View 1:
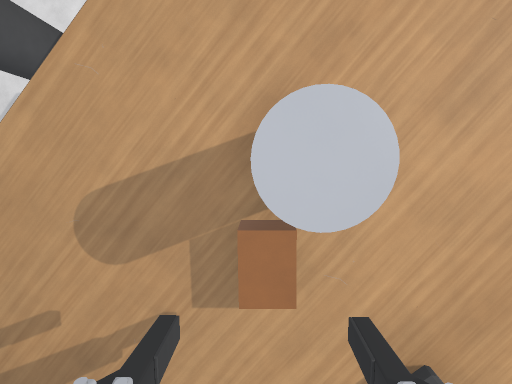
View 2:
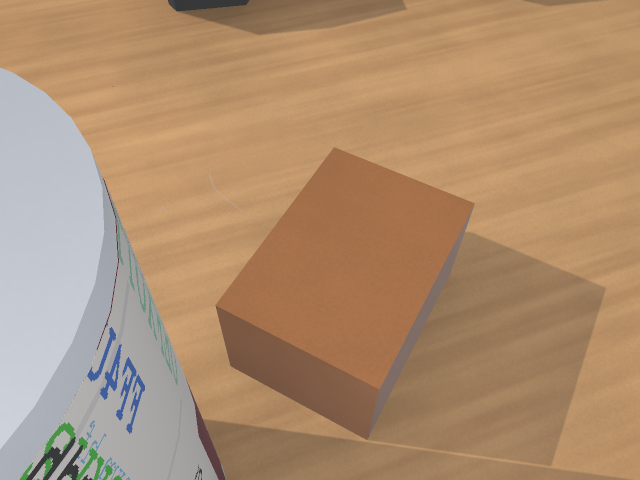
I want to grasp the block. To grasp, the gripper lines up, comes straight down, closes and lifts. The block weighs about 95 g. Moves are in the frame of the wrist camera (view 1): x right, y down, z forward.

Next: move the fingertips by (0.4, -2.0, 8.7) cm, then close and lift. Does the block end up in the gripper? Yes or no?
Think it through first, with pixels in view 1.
Open fingertips: (211, 255) and (319, 256)
Their height above the table: 1.7 cm
Way in: clear.
The fingers overlap it by 1.9 cm from their tips.
Width at the pads: 4.5 cm
Once gripped, the pads press on it head-on.
Weight: about 95 g
Center of mass: (266, 261), 0.5 cm horizontally from the middle of where it's gripped
The pads can hold that.
Answer: Yes
